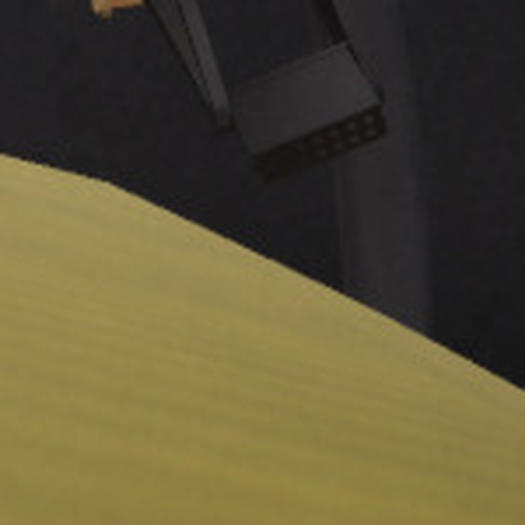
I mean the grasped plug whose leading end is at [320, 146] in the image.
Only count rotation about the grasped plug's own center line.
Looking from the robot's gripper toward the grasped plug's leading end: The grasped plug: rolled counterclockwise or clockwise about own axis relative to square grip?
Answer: clockwise
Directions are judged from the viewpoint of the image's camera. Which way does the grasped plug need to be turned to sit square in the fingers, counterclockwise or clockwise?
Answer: clockwise
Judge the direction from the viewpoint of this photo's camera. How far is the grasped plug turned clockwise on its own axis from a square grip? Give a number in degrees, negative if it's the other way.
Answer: -13
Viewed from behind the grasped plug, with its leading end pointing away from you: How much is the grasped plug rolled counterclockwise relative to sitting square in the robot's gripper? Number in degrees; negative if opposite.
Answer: -13
